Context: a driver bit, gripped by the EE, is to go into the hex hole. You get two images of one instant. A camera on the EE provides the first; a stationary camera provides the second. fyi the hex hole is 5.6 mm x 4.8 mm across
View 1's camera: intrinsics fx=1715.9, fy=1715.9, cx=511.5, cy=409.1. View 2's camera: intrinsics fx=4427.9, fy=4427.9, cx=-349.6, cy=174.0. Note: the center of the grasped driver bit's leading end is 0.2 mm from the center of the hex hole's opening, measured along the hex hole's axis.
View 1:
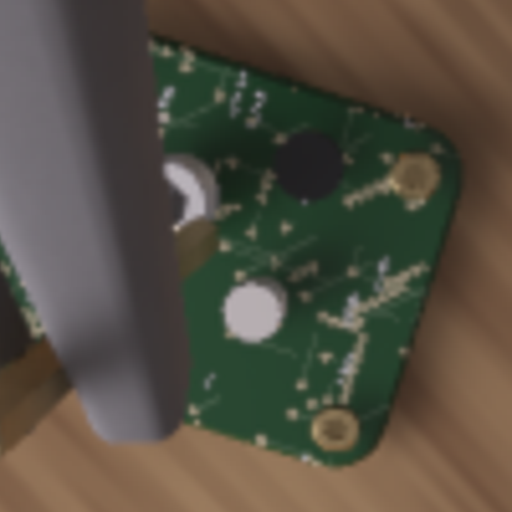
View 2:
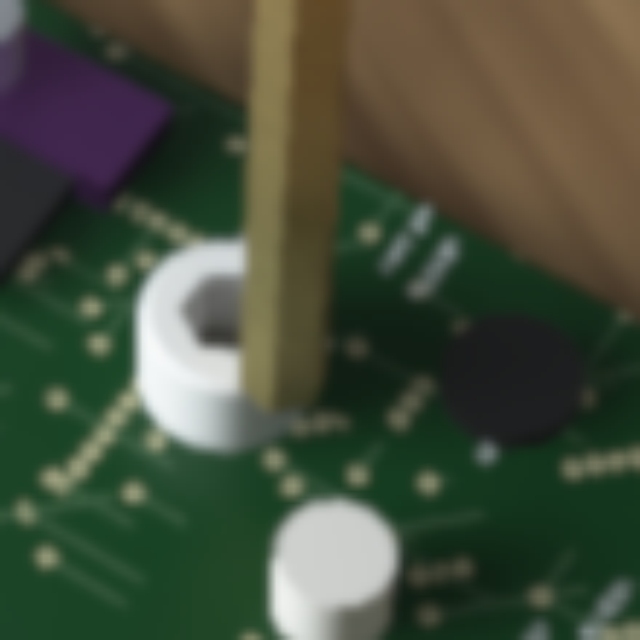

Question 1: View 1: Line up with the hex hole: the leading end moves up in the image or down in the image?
up

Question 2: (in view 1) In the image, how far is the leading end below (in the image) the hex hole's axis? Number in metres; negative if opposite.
0.0035

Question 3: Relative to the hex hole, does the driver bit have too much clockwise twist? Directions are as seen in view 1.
No.

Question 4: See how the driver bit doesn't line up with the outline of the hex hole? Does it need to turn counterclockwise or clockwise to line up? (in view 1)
clockwise

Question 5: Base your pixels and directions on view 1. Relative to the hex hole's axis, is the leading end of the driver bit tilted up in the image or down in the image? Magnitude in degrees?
0 degrees
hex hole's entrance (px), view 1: (163, 203)
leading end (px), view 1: (200, 236)
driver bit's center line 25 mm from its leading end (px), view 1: (151, 278)
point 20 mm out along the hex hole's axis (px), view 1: (122, 233)
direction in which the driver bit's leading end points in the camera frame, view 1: [0.00, -0.26, 0.97]
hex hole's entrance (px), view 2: (229, 311)
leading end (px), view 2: (281, 380)
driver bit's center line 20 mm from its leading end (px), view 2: (293, 175)
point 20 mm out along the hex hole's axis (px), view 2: (237, 103)
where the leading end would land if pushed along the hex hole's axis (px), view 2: (281, 382)
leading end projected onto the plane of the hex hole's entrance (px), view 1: (200, 235)

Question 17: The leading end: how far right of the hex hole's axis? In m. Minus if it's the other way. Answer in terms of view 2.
0.0029

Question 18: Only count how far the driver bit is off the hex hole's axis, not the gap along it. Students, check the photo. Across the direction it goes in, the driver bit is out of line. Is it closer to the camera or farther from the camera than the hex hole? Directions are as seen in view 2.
Closer

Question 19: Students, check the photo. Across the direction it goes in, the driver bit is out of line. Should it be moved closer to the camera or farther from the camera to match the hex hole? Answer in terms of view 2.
Farther
